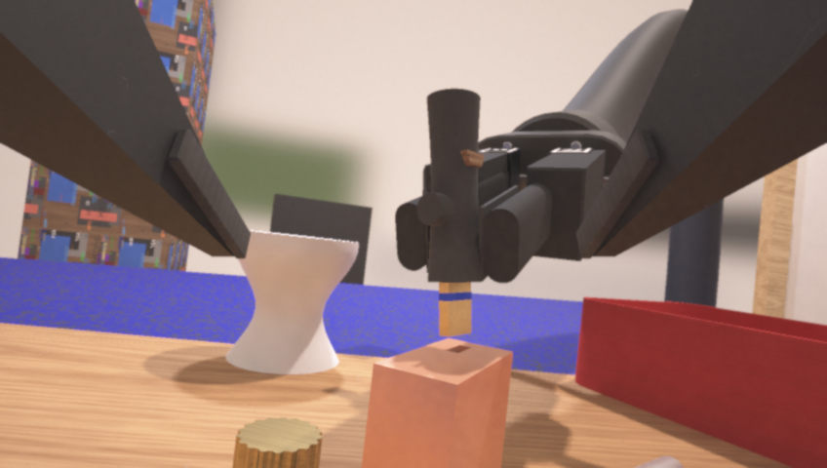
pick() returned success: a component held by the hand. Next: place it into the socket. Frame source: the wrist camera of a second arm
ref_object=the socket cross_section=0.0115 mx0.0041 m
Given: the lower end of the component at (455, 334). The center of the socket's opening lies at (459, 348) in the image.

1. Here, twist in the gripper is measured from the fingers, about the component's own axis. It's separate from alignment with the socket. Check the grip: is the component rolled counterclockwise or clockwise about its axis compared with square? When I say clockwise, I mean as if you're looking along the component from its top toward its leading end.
Clockwise

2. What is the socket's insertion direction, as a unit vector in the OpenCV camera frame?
[-0.11, 0.99, -0.03]

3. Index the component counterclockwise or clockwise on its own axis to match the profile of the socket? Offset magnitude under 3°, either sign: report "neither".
Counterclockwise

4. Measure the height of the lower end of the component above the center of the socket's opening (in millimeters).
4.9 mm

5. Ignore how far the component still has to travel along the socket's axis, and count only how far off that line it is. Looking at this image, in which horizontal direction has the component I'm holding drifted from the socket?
To the left.

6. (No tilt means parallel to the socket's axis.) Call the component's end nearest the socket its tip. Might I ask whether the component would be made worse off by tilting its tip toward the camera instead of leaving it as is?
Yes

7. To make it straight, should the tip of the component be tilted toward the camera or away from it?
The tip should be tilted 2° away from the camera.

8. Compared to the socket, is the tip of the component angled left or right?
Right.

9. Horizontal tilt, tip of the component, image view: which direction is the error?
Right

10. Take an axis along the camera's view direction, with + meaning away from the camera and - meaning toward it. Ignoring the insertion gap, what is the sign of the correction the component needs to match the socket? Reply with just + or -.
+

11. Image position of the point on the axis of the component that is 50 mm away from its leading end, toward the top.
(454, 170)

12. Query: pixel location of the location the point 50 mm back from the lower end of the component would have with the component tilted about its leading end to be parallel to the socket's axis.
(473, 170)

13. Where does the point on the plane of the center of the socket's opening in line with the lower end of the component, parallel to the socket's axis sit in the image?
(454, 350)

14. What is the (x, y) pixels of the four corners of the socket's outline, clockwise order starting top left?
(445, 350), (459, 344), (471, 347), (458, 353)
